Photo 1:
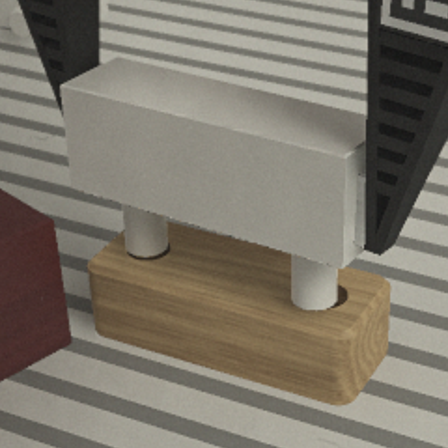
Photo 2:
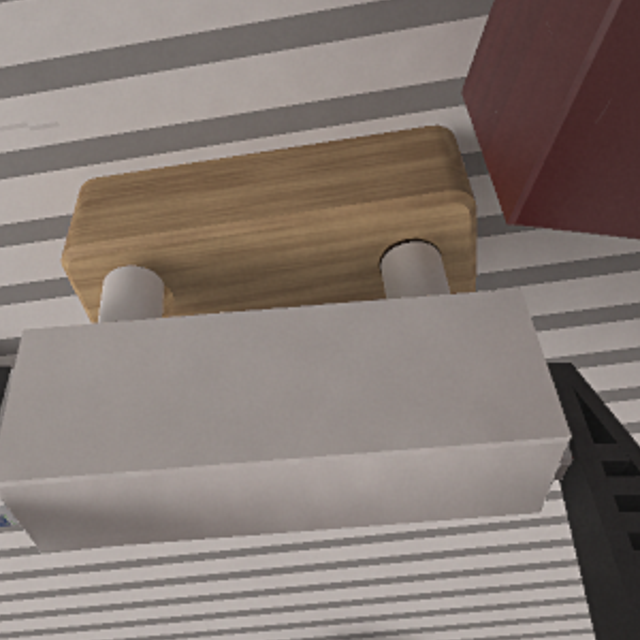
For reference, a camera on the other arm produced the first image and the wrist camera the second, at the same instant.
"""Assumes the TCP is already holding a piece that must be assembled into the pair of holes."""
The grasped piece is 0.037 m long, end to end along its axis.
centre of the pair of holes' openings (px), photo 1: (234, 271)
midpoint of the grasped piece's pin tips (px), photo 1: (227, 273)
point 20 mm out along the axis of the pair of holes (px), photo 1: (230, 185)
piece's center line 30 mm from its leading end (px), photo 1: (222, 135)
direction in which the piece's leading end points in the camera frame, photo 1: [0.01, 0.82, 0.58]
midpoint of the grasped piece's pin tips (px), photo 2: (271, 272)
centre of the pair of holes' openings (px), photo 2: (274, 280)
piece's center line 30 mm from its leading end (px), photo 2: (281, 450)
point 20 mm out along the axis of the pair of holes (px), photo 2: (275, 385)
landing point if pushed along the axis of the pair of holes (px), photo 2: (271, 268)
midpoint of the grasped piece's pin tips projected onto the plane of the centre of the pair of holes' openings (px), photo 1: (227, 277)

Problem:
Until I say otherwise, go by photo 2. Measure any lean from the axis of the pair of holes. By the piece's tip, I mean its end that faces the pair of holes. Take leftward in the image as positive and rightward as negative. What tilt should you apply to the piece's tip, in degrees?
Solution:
-2°

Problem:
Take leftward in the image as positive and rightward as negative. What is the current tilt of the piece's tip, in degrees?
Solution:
2°

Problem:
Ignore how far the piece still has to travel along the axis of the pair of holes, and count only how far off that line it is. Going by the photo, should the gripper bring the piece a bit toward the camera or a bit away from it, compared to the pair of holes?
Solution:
A bit away from the camera, 2.6 mm.

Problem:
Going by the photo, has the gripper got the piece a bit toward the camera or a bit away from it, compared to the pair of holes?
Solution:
A bit toward the camera, 2.6 mm.

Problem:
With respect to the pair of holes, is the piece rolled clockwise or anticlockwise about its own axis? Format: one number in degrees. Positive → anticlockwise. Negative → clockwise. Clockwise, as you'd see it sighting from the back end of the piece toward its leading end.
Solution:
-6

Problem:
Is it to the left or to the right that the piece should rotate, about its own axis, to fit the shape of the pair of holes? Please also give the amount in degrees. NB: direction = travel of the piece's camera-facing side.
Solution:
left, 6 degrees

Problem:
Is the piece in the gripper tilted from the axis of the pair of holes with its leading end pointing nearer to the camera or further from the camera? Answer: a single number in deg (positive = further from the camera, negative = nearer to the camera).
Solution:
-3

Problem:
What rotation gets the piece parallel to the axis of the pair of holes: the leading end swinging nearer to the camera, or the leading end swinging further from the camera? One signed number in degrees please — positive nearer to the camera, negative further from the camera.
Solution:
-3

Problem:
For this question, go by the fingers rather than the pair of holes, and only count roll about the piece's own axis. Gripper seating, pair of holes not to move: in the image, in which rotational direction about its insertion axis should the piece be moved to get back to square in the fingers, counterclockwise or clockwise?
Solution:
Clockwise

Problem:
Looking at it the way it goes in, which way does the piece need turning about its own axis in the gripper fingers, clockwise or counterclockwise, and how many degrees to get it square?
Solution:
4° clockwise

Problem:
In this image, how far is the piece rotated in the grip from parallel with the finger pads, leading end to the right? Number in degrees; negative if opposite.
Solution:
-2
